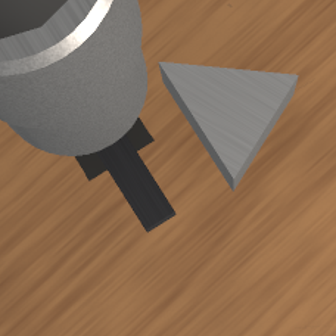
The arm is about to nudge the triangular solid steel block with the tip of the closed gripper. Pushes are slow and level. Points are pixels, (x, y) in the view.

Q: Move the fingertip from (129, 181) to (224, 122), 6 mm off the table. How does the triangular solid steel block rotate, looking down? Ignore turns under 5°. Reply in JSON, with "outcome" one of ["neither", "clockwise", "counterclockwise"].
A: {"outcome": "neither"}
